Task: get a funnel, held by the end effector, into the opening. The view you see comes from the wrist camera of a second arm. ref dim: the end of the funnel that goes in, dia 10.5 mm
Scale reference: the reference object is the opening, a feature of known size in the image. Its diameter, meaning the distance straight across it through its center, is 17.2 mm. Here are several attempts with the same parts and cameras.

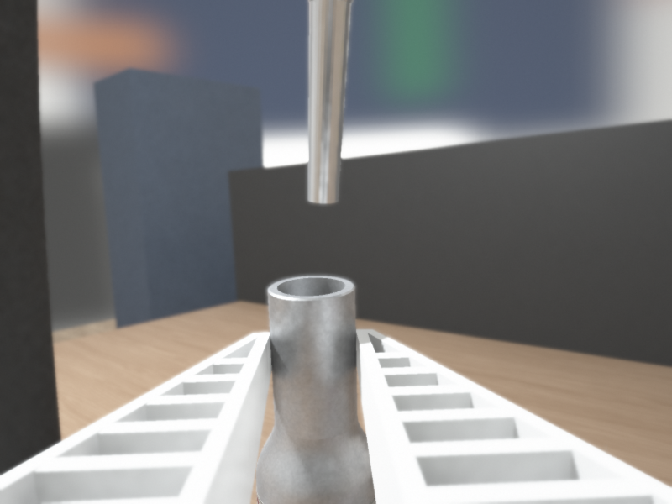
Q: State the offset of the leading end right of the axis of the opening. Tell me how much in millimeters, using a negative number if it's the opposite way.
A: 3.8

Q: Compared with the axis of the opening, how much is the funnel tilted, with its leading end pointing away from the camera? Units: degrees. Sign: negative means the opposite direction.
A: 5

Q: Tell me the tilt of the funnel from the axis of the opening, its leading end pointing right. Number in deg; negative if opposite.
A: -4
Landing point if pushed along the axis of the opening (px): [325, 270]

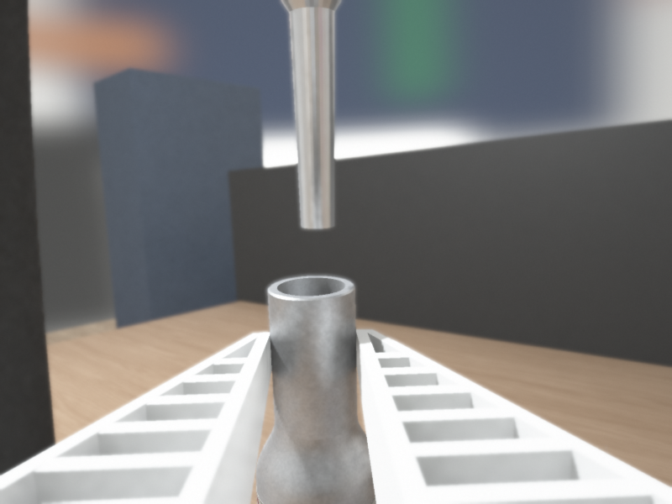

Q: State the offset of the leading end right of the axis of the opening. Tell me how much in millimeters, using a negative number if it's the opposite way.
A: 2.1

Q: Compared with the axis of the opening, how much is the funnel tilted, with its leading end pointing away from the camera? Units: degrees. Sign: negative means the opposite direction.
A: 0

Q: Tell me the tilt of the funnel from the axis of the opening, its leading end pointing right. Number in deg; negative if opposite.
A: 0
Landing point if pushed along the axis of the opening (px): [319, 283]

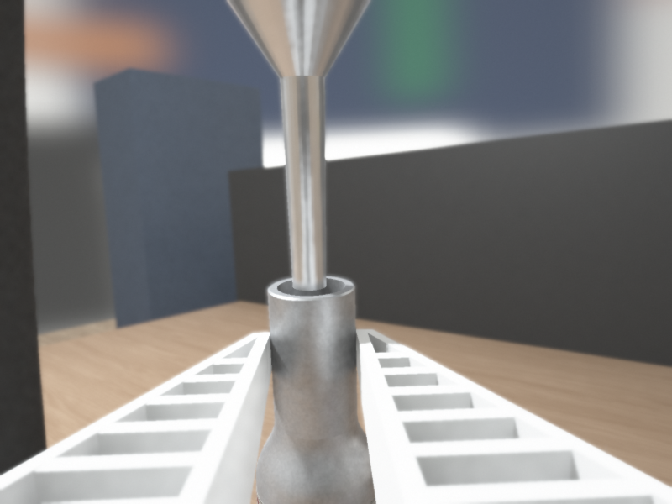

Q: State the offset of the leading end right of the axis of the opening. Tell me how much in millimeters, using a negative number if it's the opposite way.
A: -0.4

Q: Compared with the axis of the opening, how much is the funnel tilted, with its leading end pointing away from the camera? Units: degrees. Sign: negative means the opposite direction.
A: 0

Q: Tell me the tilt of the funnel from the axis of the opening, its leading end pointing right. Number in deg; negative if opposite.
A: 0
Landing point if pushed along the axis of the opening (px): [309, 286]

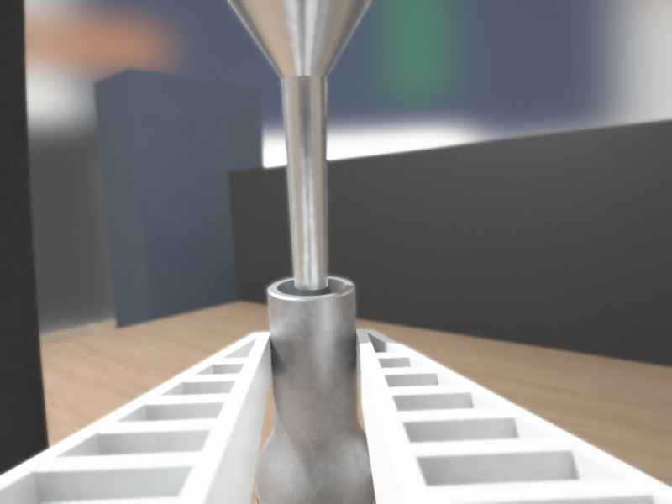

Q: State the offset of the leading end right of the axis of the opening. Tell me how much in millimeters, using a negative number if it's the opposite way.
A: 0.0

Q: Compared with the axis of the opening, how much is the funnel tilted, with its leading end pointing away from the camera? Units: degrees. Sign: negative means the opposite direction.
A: 0

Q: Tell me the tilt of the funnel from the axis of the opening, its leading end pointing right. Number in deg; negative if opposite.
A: 0
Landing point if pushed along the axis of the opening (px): [311, 286]

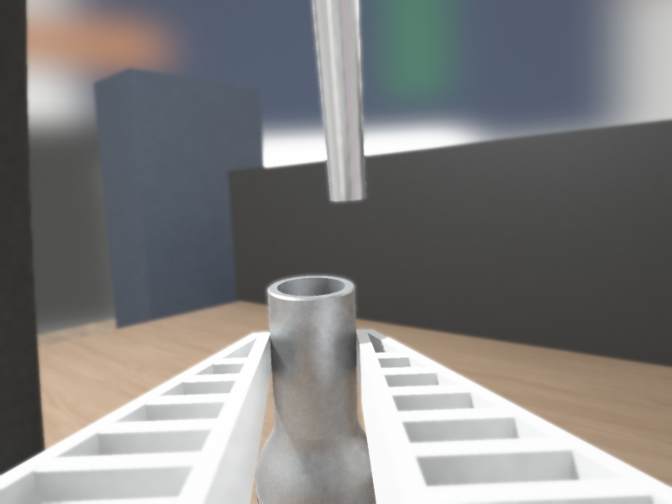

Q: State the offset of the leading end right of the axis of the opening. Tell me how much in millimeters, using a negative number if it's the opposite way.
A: 9.5

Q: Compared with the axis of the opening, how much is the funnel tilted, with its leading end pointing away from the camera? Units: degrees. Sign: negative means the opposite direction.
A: -2

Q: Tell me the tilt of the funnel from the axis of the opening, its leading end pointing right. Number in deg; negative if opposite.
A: 2
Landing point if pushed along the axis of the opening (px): [350, 289]
